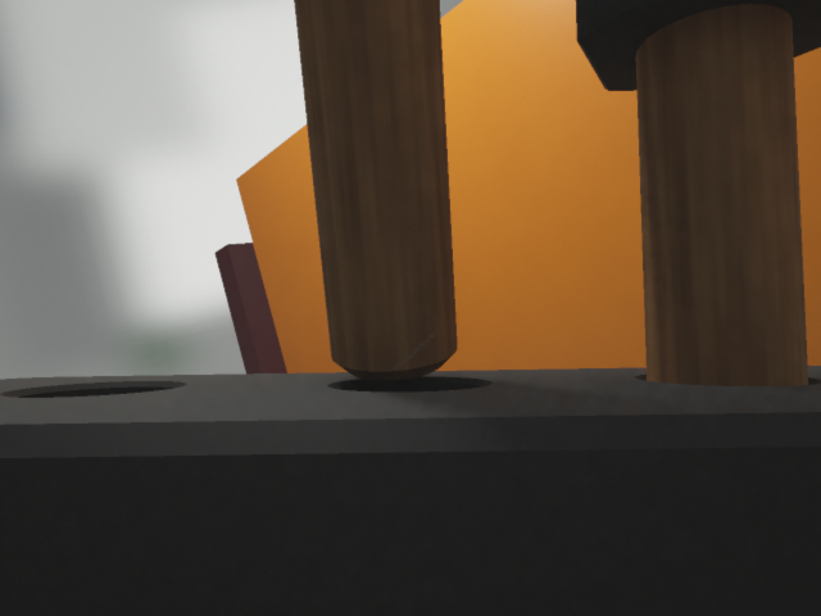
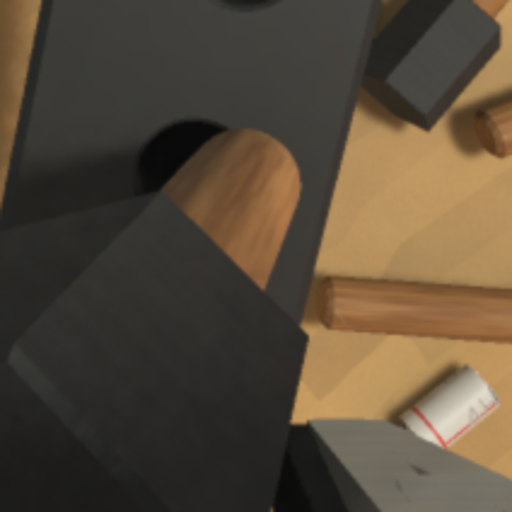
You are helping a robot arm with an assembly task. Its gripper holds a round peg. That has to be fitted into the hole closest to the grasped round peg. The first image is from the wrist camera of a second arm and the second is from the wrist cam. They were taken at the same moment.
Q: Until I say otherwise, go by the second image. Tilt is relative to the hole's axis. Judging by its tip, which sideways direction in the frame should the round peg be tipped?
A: Left
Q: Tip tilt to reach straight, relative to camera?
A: 10° toward the camera.
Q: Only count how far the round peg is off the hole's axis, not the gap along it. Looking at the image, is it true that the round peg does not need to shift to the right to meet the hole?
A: Yes
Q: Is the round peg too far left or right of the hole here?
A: right
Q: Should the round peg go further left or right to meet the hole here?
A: left
